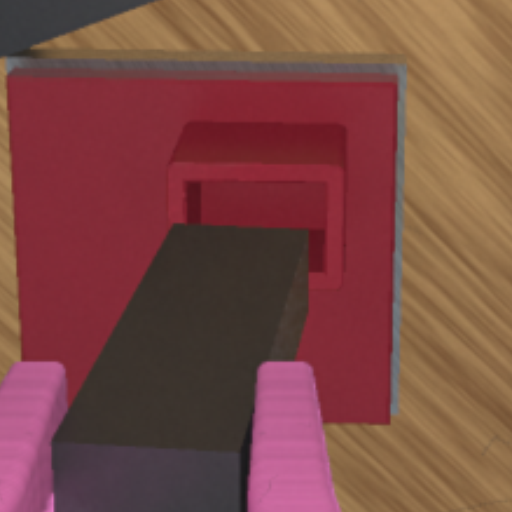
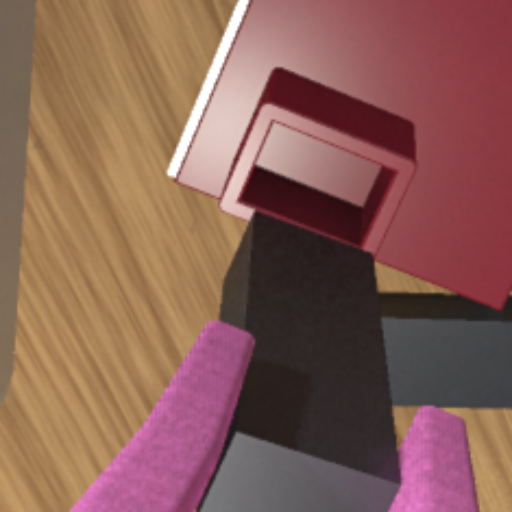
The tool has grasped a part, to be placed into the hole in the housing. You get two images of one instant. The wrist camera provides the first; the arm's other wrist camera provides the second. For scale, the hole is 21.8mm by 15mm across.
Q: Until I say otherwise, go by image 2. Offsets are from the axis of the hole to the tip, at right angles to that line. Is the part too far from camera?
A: Yes

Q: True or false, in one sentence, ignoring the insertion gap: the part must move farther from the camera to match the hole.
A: False, it must not move farther from the camera.

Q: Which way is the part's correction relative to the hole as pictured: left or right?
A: Right

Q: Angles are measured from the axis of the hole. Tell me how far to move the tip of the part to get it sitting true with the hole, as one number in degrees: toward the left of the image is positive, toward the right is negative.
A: -4°

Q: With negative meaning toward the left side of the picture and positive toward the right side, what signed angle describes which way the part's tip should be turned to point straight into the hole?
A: +4°
